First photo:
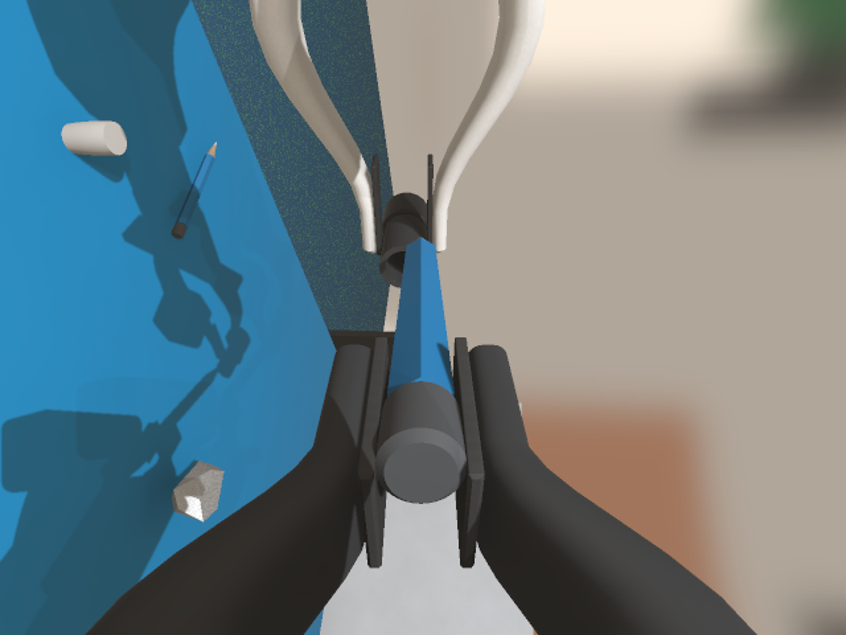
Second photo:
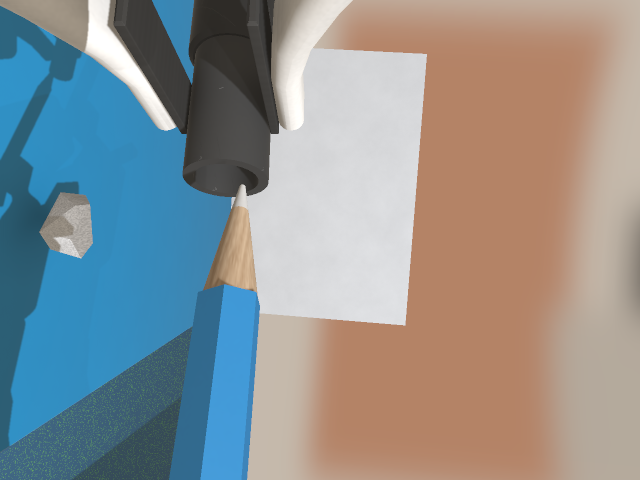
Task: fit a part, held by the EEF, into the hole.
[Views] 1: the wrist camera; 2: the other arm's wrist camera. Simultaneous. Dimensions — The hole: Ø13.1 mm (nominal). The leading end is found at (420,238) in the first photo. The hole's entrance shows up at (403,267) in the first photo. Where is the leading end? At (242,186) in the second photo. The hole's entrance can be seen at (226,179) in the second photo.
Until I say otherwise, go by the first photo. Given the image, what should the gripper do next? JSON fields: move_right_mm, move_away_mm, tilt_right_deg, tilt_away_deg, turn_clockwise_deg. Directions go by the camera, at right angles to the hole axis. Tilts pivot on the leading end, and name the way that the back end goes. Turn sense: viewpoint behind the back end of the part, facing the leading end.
{"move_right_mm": -5.6, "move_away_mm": 15.8, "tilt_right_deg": 1, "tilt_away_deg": 13, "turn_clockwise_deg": 0}
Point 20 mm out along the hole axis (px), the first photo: (401,297)
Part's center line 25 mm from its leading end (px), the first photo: (420,257)
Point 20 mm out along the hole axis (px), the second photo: (219,274)
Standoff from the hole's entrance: 9.0 mm
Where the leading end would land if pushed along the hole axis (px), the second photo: (245,138)
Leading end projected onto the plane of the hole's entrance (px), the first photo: (420,227)

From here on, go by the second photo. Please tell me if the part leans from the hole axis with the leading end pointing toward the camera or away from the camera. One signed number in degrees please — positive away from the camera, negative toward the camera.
13.0

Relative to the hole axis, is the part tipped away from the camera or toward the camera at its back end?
Toward
